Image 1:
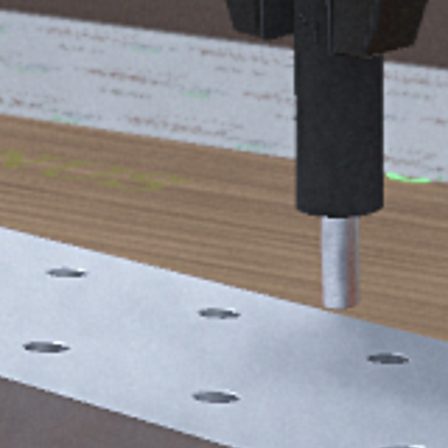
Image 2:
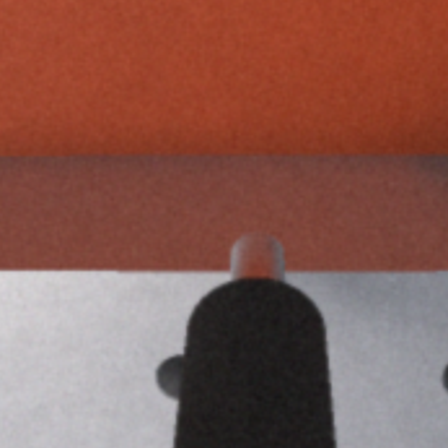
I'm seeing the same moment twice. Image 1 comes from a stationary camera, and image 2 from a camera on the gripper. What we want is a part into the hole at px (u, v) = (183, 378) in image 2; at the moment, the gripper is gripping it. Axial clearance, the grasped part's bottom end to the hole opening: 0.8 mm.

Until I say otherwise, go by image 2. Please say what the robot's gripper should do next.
Tilt the part's tail end 5 deg toward the viewer, pivoting on its leading end. Shift the part 6.1 mm to the left and 16.4 mm away from the viewer. Then guide it straight in.
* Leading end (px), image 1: [340, 303]
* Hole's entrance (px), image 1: [219, 313]
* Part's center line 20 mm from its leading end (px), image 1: [339, 164]
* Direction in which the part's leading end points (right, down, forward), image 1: [0.00, 0.99, 0.12]
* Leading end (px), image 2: [257, 254]
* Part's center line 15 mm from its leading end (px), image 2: [256, 342]
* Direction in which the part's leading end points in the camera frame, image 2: [-0.04, -0.48, 0.87]
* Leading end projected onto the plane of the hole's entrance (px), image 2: [257, 250]
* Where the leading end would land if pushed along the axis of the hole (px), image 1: [340, 309]
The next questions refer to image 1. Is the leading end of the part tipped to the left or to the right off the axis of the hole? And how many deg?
3 deg right
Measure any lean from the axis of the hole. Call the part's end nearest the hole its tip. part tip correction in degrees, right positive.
-3
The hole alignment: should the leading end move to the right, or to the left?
Left
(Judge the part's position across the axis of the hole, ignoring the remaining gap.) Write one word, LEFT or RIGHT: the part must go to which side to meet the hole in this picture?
LEFT
